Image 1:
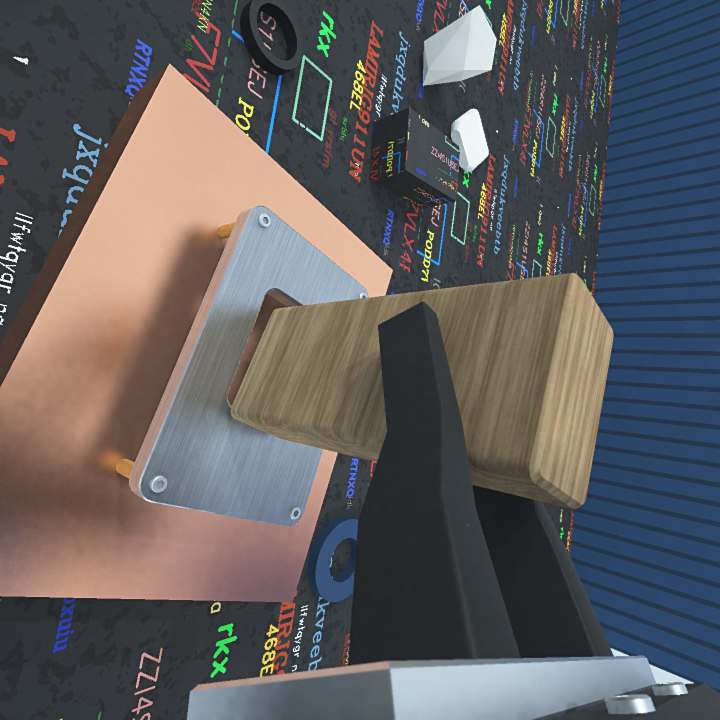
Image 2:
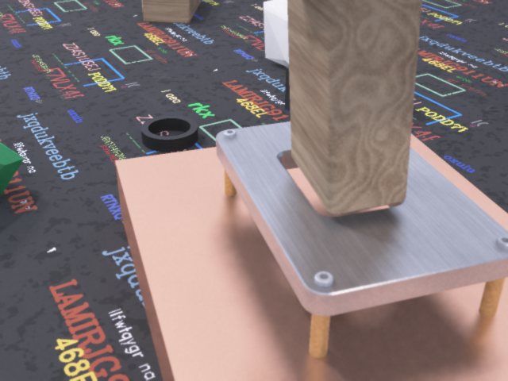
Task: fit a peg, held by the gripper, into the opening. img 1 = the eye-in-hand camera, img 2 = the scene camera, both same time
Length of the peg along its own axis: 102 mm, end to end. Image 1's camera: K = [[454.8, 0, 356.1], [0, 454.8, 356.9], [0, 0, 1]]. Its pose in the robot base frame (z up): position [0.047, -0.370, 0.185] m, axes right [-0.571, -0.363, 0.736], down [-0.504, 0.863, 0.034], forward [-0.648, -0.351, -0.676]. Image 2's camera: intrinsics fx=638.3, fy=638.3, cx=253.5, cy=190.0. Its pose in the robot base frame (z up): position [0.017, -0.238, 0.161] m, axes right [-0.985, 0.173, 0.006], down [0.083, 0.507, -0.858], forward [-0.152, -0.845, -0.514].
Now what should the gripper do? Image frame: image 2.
Swing the peg's rear end 3° right, pivoting on its leading end. Roll it 3° counterclockwise, as seen from its rear end. Shift the peg 3 mm left and 5 mm to the far side. Then guide it straight in.

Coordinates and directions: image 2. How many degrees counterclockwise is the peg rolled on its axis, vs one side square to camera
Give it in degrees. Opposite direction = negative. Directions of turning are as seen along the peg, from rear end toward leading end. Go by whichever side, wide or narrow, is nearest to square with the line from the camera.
22

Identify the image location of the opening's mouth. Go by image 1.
(279, 359)

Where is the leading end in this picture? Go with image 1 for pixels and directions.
(279, 374)

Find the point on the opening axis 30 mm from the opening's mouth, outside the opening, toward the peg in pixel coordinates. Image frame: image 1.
(338, 362)

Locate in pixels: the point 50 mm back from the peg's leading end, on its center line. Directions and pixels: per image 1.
(383, 380)

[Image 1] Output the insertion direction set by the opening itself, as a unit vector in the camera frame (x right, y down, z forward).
[-0.74, -0.03, 0.68]

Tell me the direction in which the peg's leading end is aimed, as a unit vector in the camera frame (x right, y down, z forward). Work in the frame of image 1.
[-0.69, -0.01, 0.72]

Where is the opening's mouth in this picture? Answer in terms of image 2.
(337, 176)

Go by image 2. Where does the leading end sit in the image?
(345, 177)

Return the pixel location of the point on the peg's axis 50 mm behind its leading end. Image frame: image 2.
(348, 28)

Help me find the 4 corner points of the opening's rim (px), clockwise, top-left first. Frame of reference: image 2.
(276, 153), (348, 142), (406, 202), (323, 217)

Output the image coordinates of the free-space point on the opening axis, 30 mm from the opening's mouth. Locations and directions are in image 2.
(344, 93)

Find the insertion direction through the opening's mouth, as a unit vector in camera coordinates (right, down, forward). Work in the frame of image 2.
[-0.01, 0.86, 0.51]

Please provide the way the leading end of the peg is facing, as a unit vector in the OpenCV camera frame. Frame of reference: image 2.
[0.06, 0.85, 0.53]

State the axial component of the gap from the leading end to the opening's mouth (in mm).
2 mm

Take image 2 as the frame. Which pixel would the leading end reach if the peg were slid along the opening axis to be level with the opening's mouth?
(344, 184)

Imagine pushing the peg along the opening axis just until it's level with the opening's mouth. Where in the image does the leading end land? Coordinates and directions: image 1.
(274, 373)

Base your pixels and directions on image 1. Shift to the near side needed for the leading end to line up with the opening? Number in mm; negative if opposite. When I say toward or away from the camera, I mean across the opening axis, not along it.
-2

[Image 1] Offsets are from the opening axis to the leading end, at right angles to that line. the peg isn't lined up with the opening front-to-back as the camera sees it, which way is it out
forward, toward the camera
